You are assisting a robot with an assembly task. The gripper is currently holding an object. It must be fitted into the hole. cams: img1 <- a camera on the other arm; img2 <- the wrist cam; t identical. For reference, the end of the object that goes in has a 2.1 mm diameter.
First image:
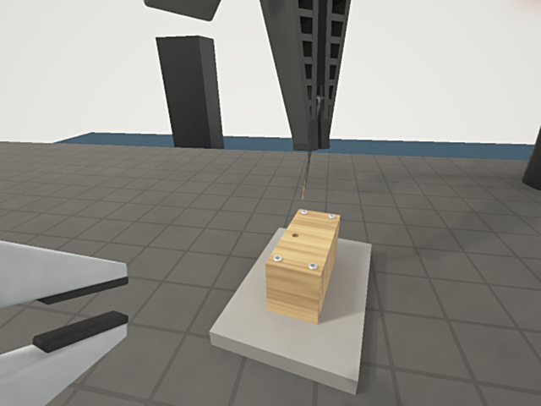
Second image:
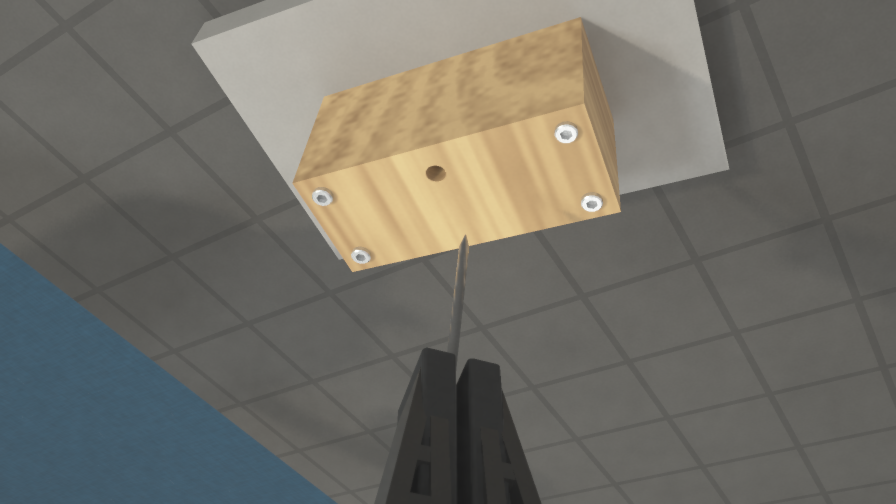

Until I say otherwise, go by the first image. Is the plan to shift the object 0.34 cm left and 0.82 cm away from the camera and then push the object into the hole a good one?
Not yet. That move goes the wrong way. Swing the object's back end 7° left and 5° away from the camera, pivoting on its tip. Shift the object 0.34 cm left and 0.82 cm toward the camera. Then guide it straight in.
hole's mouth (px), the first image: (295, 235)
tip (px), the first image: (301, 200)
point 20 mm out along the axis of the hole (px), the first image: (296, 208)
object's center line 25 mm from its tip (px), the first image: (307, 164)
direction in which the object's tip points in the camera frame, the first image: [-0.09, 0.84, 0.53]
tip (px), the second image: (465, 234)
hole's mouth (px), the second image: (436, 173)
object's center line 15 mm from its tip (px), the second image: (458, 294)
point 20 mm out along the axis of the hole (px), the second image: (425, 233)
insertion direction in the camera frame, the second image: [0.10, -0.70, 0.71]
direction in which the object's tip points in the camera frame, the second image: [0.10, -0.80, 0.59]
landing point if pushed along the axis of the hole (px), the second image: (473, 168)
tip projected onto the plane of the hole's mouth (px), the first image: (300, 229)
